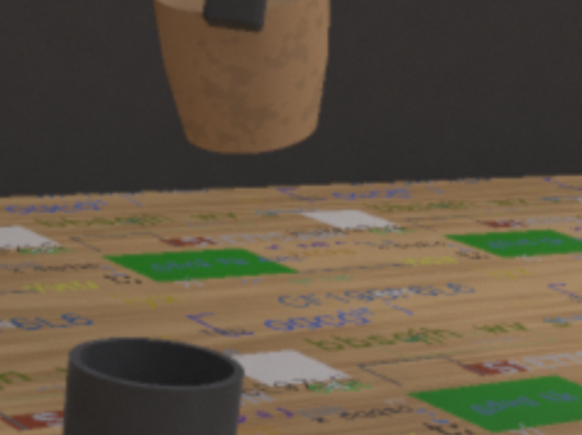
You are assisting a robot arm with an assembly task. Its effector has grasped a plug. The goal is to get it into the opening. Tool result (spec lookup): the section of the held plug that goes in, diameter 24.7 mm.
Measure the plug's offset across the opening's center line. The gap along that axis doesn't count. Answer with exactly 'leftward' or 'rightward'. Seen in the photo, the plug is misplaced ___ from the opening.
rightward

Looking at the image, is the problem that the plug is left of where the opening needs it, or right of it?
It's right of it.

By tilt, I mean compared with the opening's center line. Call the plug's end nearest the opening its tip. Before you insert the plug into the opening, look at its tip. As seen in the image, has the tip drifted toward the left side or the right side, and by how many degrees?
The right side, 10 degrees

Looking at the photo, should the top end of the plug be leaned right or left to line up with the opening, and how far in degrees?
Right, 10°

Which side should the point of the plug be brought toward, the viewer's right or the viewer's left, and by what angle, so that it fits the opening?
The viewer's left, 10°

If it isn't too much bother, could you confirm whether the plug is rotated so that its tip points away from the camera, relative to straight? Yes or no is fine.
Yes

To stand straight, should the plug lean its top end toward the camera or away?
away

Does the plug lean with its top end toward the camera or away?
toward
